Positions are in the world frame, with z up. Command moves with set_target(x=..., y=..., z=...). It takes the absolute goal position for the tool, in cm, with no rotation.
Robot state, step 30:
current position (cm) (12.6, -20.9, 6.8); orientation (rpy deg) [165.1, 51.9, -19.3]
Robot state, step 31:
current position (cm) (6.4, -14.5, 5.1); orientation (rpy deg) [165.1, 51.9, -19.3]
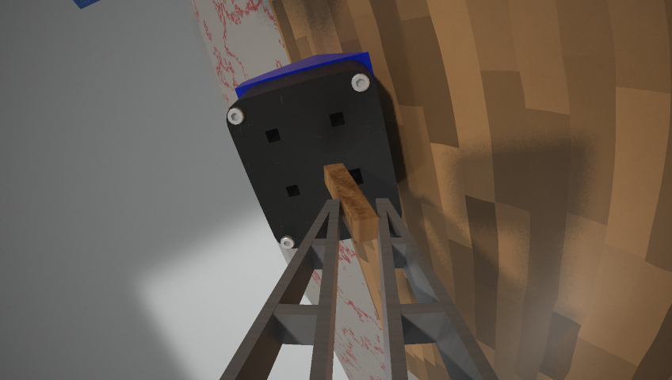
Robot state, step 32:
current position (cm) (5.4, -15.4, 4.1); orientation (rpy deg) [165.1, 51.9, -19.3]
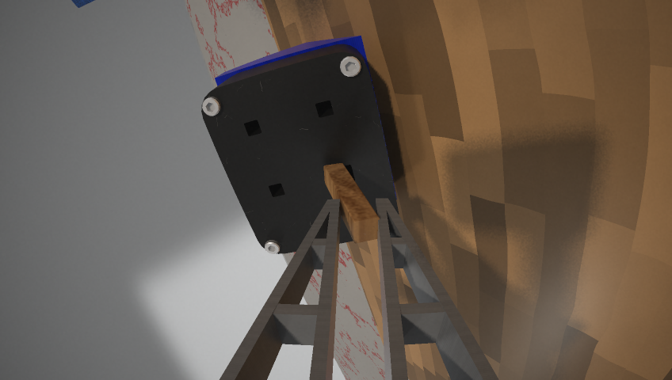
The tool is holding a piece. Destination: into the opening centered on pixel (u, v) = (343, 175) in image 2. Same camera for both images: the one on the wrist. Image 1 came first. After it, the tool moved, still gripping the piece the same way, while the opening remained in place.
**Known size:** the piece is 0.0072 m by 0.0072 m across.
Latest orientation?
[165.1, 51.9, -19.3]
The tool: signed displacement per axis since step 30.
(-7.2, 5.5, -2.7)
